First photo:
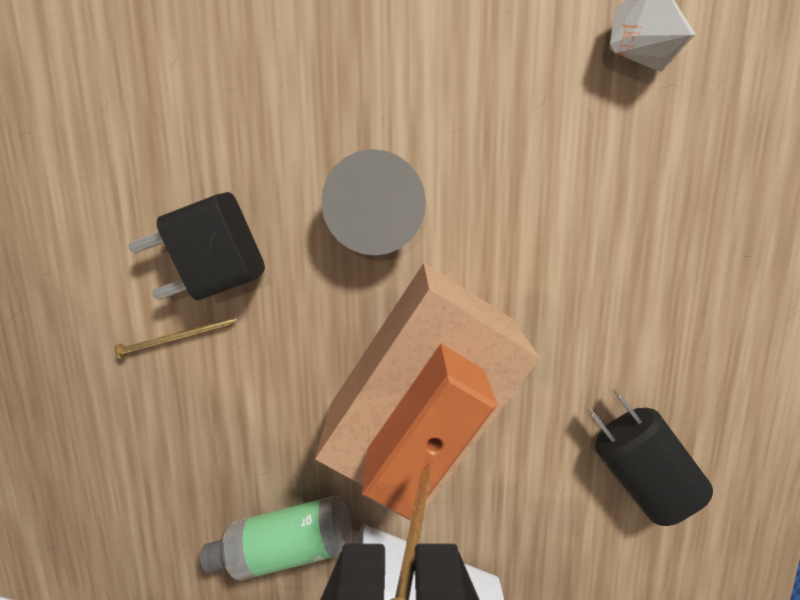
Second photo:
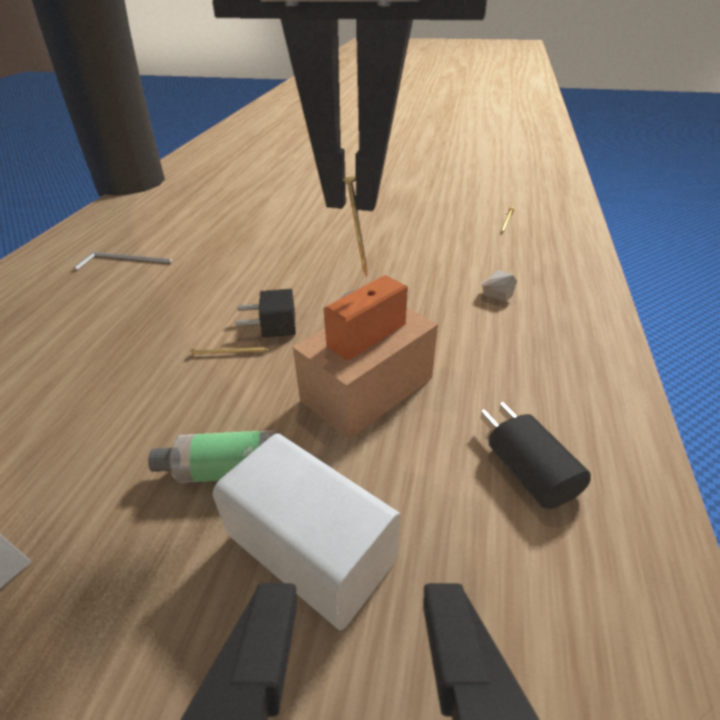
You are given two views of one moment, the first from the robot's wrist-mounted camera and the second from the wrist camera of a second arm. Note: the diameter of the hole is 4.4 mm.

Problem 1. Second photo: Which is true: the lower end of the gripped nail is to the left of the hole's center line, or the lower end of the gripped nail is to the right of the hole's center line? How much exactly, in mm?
left, 2.3 mm
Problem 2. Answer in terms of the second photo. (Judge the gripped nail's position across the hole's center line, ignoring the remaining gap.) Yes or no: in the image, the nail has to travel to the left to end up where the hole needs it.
No
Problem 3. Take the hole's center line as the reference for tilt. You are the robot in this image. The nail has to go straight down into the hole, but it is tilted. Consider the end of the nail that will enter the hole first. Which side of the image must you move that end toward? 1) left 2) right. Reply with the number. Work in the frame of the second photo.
1
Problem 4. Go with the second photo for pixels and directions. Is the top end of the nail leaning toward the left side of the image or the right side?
Left side
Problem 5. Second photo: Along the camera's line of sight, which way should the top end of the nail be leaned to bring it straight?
Toward the camera
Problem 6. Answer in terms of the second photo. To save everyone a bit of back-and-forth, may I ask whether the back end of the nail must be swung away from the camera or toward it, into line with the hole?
Toward
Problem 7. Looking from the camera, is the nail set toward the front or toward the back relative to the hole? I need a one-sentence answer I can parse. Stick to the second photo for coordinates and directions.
It is set toward the back.
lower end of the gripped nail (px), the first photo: (428,463)
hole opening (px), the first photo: (434,445)
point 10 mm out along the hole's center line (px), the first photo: (436,465)
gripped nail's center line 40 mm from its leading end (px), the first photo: (407,571)
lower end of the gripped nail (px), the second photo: (366,277)
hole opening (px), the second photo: (370,293)
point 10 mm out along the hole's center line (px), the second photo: (370,276)
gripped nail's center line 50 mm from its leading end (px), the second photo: (349,180)
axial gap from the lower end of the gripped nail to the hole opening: 9.3 mm
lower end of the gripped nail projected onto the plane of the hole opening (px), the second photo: (366,292)
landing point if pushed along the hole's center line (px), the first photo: (426,445)
